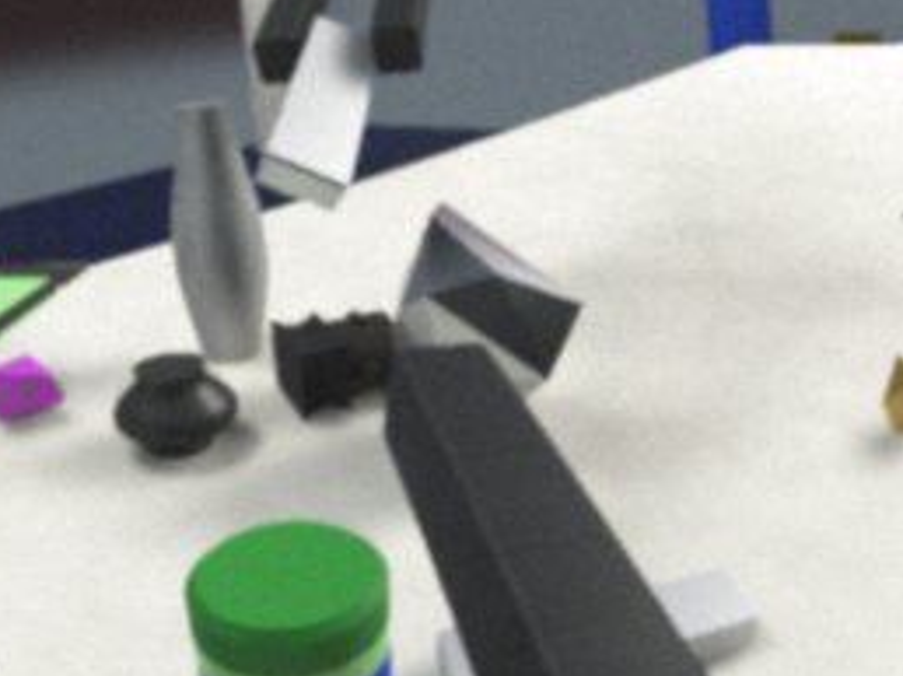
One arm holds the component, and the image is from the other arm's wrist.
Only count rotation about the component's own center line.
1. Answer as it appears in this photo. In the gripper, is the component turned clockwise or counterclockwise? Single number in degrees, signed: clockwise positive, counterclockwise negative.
+32

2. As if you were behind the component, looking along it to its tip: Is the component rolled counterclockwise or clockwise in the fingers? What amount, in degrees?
counterclockwise, 32 degrees
